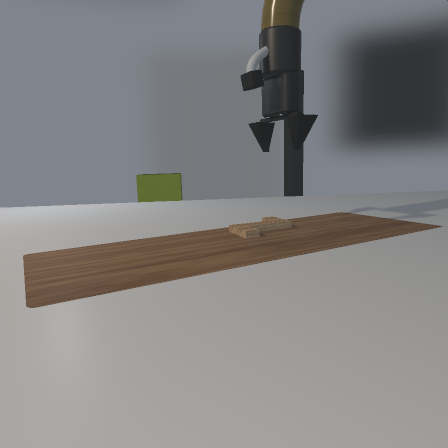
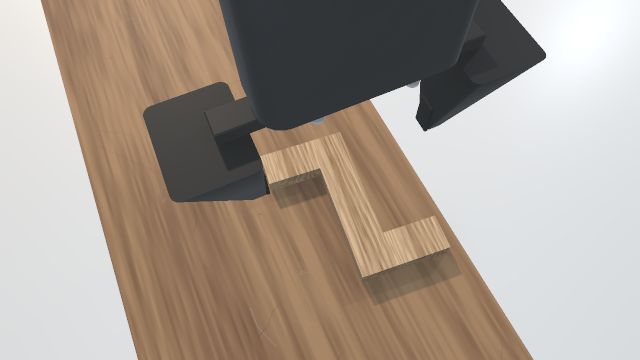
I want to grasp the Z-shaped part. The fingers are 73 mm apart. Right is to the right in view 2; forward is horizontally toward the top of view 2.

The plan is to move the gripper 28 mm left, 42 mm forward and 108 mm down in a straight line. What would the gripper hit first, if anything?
Nothing
